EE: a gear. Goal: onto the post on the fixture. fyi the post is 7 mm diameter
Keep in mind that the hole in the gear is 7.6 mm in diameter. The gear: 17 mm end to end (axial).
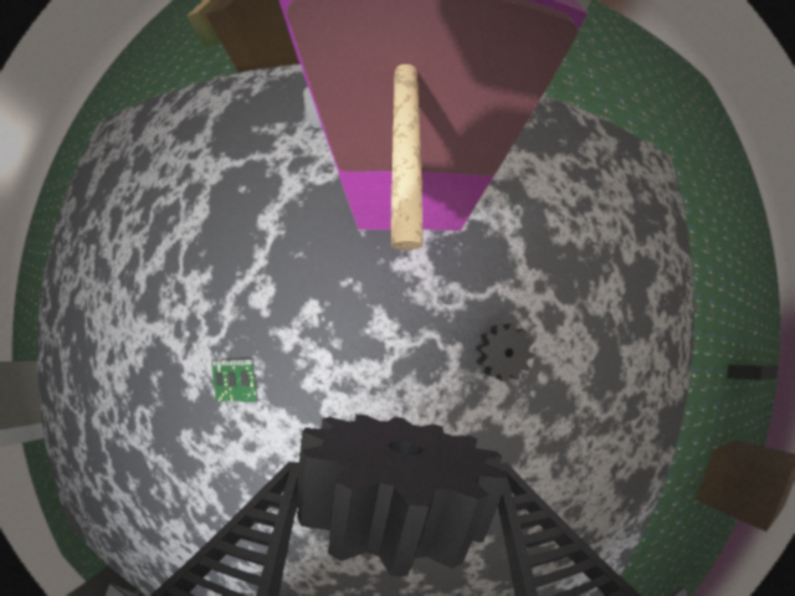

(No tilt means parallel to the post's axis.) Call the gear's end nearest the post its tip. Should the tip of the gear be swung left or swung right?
It should be swung left.
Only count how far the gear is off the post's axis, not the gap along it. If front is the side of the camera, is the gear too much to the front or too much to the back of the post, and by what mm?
Too much to the front, 1.8 mm.
